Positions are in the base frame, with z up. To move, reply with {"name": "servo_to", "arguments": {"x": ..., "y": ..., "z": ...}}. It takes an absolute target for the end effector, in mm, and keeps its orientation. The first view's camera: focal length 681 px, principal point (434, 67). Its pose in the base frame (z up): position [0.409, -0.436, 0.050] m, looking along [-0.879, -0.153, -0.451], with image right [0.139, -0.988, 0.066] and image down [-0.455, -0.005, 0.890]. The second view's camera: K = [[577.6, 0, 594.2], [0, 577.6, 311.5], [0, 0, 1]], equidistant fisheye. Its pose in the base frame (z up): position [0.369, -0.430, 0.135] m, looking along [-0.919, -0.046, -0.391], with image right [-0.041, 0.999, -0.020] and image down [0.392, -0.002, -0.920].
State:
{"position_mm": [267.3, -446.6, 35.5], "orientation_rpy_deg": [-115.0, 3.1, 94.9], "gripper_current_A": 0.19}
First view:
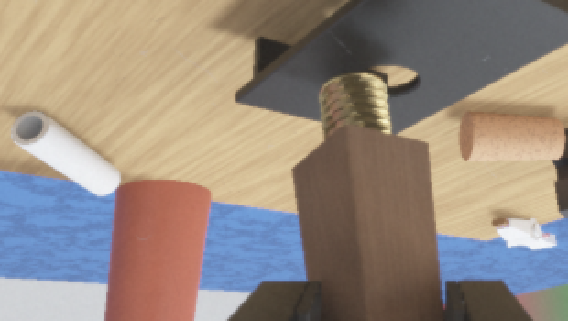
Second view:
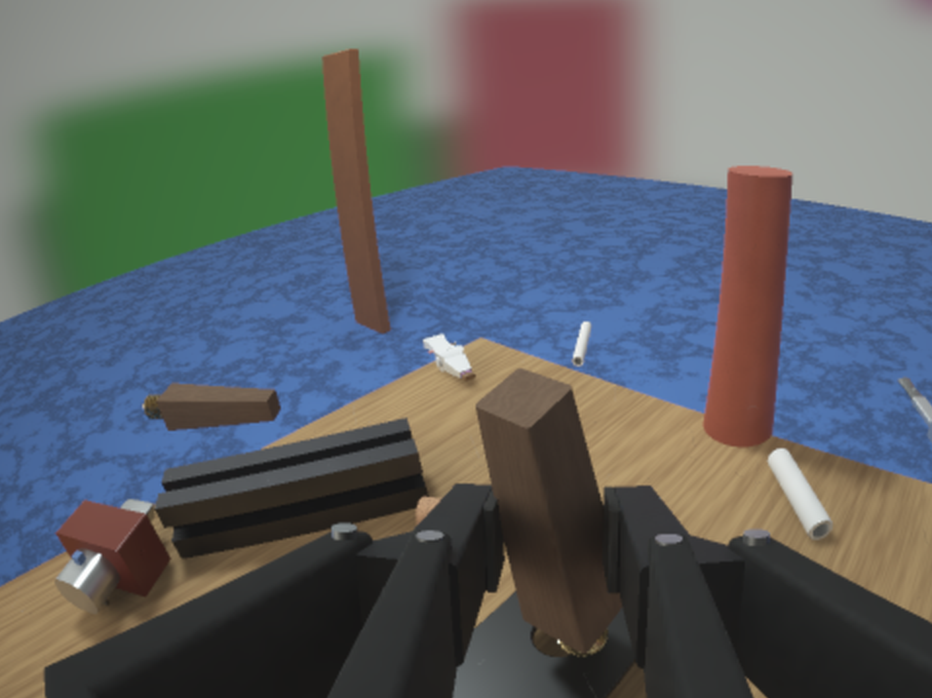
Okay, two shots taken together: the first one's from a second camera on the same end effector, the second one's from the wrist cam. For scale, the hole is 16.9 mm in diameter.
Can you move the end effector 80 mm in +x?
{"name": "servo_to", "arguments": {"x": 347.3, "y": -446.6, "z": 35.5}}

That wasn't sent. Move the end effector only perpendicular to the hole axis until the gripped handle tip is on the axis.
{"name": "servo_to", "arguments": {"x": 265.4, "y": -454.4, "z": 35.5}}
